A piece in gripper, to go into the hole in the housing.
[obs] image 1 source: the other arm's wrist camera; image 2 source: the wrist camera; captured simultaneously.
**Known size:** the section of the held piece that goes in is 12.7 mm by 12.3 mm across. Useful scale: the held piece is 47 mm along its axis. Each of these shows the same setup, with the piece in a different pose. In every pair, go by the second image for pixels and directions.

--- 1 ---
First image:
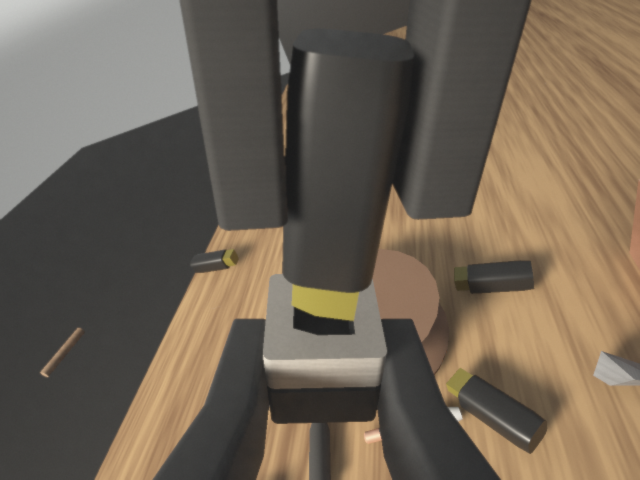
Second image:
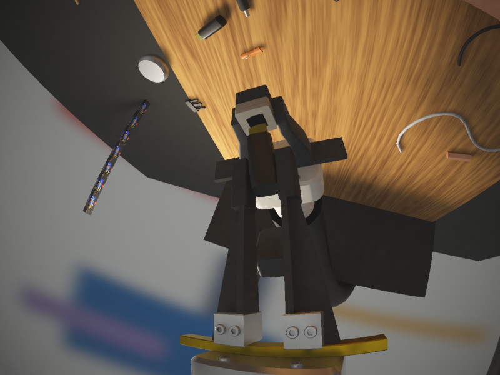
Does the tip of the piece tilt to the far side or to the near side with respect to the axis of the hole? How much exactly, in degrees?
far side, 1°

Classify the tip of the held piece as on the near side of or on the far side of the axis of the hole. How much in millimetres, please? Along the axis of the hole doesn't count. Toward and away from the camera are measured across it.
far side, 2 mm
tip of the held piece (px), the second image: (258, 130)
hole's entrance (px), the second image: (257, 121)
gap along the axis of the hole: 7 mm

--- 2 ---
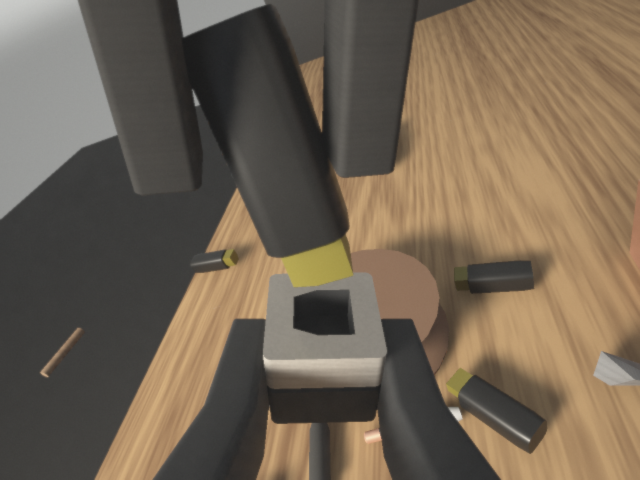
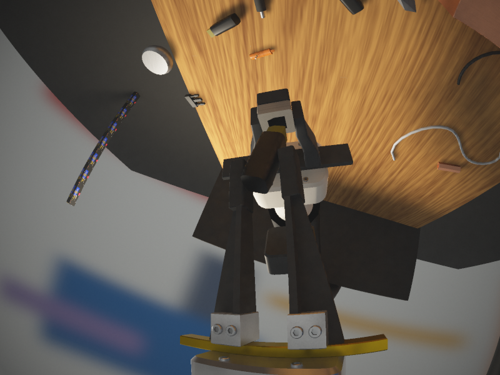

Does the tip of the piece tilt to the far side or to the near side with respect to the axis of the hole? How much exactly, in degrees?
far side, 9°

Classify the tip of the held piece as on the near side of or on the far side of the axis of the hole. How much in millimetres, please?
near side, 2 mm
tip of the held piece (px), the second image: (277, 132)
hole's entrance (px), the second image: (277, 123)
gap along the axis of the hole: 11 mm

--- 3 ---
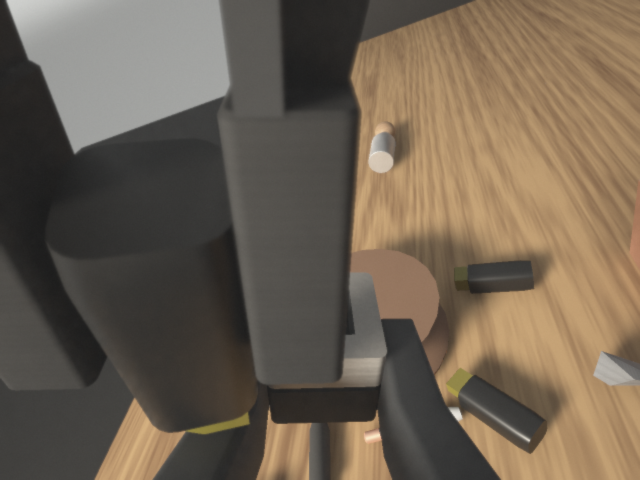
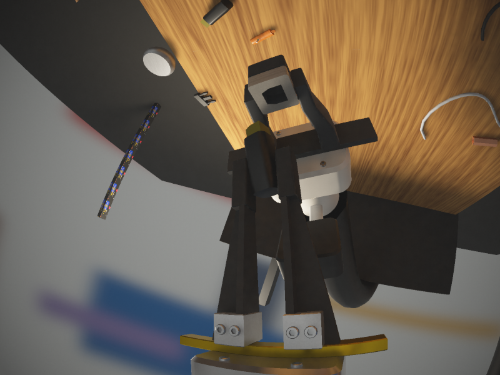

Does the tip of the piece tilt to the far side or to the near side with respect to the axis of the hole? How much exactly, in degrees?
near side, 8°

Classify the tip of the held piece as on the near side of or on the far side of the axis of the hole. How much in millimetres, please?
far side, 26 mm
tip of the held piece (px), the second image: (256, 128)
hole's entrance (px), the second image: (274, 95)
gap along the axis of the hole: 1 mm

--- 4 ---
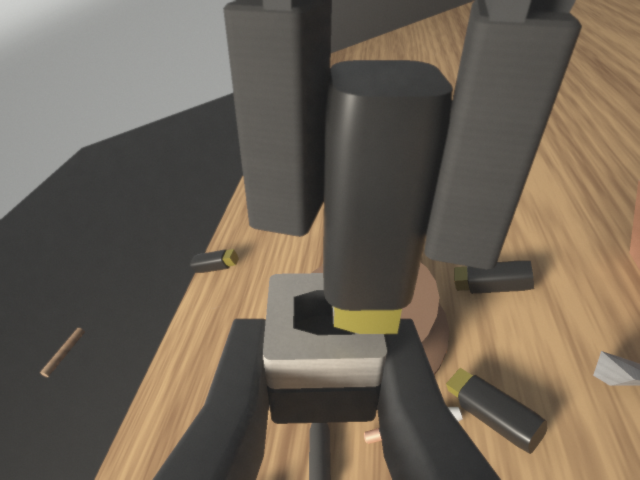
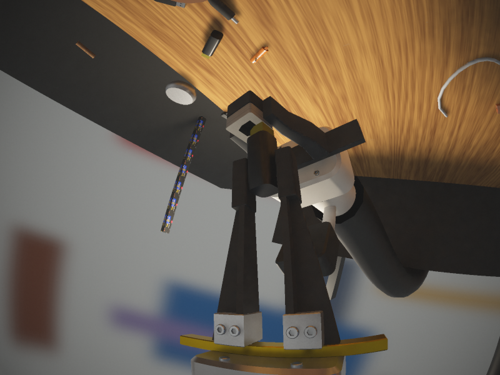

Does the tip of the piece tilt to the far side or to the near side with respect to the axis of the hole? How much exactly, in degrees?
near side, 1°

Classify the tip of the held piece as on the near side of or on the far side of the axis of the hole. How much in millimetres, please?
near side, 3 mm
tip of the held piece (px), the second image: (261, 129)
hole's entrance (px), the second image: (249, 129)
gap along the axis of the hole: 3 mm

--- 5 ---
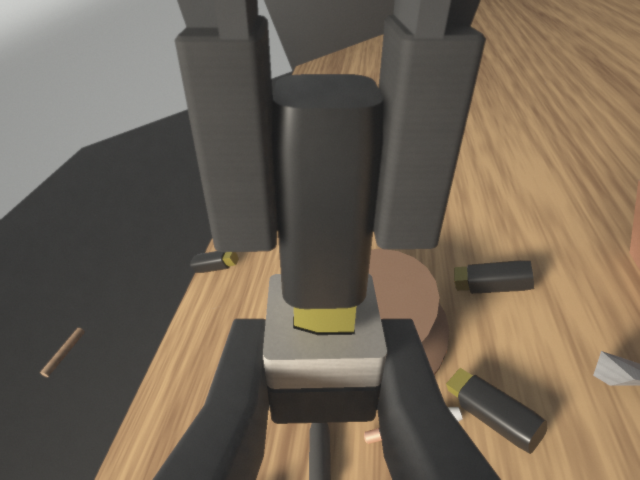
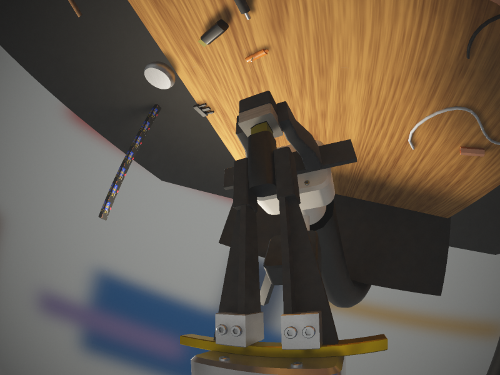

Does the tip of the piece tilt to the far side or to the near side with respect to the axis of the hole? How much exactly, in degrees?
0°

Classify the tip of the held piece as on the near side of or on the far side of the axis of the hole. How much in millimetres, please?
0 mm
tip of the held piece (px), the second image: (261, 129)
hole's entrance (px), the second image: (261, 129)
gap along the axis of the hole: 0 mm
